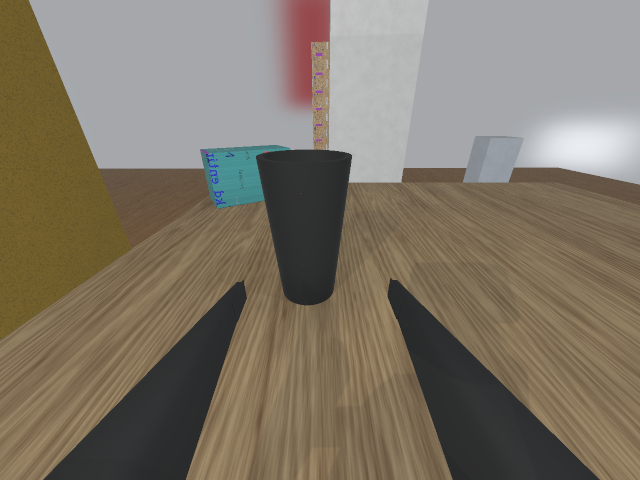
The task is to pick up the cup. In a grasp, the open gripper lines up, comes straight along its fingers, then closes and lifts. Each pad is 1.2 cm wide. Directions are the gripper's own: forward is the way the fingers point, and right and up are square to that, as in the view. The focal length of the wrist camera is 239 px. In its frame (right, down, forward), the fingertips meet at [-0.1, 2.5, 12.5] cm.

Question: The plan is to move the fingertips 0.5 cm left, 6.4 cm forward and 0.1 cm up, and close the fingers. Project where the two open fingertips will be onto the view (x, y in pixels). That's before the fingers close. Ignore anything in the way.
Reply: [260, 234] and [358, 233]

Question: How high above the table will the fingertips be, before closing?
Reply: 5.6 cm

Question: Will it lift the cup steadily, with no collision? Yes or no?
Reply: Yes
